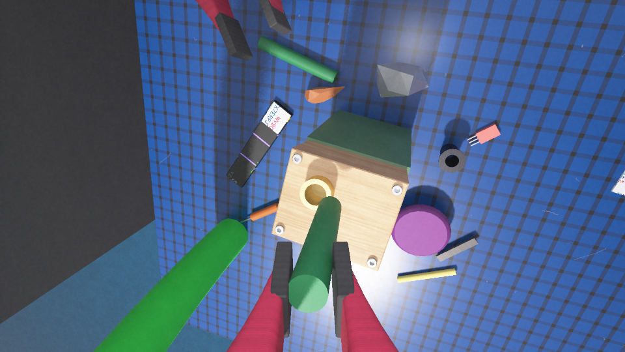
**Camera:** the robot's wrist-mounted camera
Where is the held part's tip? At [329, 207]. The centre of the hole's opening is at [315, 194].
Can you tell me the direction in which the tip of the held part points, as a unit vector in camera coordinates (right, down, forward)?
[0.13, -0.22, 0.97]

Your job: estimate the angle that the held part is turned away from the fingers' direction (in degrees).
16.0 degrees

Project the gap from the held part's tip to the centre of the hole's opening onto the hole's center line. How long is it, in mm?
11.1 mm

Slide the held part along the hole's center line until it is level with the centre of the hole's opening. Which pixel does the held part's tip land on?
[333, 201]

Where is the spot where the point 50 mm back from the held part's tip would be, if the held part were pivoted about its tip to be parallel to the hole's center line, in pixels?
[307, 243]

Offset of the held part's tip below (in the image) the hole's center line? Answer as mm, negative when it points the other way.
3.5

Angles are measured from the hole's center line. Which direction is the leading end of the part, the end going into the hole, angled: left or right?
left

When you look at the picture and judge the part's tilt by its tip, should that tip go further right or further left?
The tip should go further right.
